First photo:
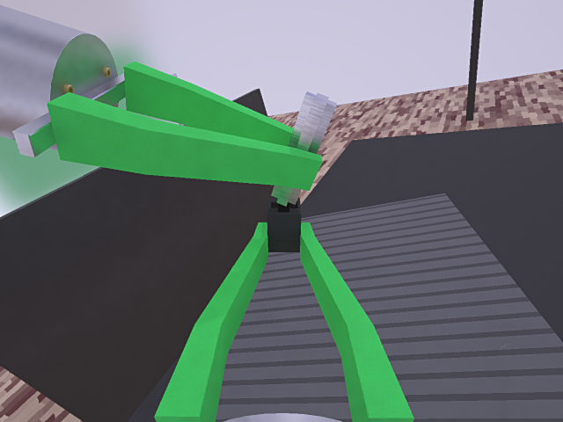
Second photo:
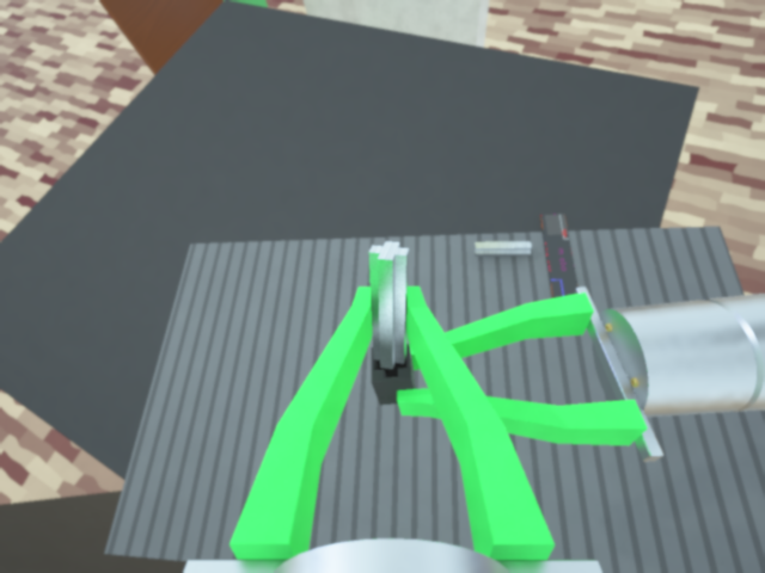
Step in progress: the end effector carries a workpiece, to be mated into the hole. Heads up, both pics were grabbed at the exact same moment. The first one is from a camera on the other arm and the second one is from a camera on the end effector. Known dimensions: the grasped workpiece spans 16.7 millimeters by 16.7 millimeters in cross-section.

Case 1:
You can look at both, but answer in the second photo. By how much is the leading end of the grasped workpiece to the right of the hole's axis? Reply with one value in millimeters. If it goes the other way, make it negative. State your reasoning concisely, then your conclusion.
Tip at (389, 357), hole at (390, 362)
Gap along the axis ≈ 5.6 mm
Pushed straight in, it lands at (391, 362)
Its miss has a component of 0.5 px right
Scale that way ≈ 1.81 px/mm
Offset = 0.5 / 1.81 = 0.3 mm
Final answer: 0.3
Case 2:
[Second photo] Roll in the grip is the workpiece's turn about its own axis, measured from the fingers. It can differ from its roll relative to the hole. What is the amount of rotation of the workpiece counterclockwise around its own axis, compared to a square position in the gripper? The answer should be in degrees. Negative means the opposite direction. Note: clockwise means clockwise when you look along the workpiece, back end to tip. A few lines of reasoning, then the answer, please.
Across its tip, its midline runs from (374, 355) to (405, 359)
Square in the fingers, that would run from (374, 357) to (405, 357)
So it's rolled about 12° clockwise
Final answer: -12
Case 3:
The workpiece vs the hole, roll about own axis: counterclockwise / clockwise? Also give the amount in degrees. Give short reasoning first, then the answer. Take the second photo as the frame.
Across its tip, its midline runs from (374, 355) to (405, 359)
Matched to the hole, that would run from (374, 357) to (405, 357)
So it's rolled about 12° clockwise
Final answer: 12° clockwise
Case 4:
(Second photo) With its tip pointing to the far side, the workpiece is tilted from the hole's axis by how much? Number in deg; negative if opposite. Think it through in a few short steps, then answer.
Tip at (389, 357)
50 mm back along its center line: (389, 279)
If it were straight, that would be at (374, 301)
The difference has a component of 21.7 px to the far side
At about 1.68 px/mm, that's 21.7 / 1.68 = 12.9 mm
Its back end leans asin(12.9 / 50) = 15° that way, so its tip points to the near side
Final answer: -15
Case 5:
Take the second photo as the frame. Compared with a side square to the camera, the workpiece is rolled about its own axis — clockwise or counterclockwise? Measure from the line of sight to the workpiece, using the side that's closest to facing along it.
Clockwise
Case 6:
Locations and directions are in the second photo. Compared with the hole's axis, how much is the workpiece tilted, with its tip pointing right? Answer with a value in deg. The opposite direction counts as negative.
-11
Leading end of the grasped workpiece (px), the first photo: (284, 197)
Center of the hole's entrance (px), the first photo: (284, 204)
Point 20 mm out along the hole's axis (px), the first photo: (284, 177)
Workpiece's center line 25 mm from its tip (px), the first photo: (296, 165)
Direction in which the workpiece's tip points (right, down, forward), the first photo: [-0.29, 0.73, 0.62]
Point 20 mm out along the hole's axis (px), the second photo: (385, 343)
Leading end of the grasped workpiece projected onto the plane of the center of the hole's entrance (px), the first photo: (284, 204)
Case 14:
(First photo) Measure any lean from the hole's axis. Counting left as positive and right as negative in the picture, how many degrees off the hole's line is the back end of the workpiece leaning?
-17°
